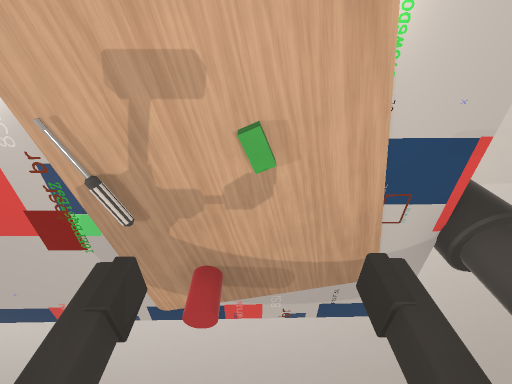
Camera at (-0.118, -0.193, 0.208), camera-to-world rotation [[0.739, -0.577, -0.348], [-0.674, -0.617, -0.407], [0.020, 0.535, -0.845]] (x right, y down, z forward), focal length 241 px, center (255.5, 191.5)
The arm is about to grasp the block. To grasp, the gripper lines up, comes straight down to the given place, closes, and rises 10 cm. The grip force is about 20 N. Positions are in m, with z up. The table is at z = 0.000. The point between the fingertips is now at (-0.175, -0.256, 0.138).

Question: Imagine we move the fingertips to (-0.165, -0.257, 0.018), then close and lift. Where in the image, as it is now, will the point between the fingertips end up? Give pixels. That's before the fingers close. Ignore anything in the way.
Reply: (261, 150)

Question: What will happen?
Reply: The fingers miss it, and close on air.
